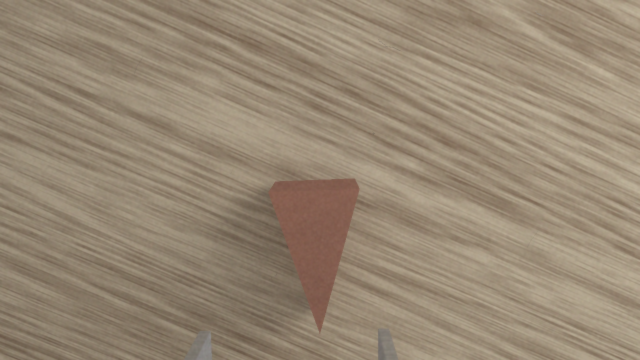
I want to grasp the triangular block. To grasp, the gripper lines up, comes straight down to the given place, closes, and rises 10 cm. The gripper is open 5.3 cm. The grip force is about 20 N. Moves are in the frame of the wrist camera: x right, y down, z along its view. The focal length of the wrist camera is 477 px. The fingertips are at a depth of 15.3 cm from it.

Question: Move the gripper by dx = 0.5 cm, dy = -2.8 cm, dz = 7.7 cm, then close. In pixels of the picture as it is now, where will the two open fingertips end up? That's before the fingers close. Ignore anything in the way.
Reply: (259, 242) and (369, 240)

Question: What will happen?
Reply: The fingers miss it, and close on air.
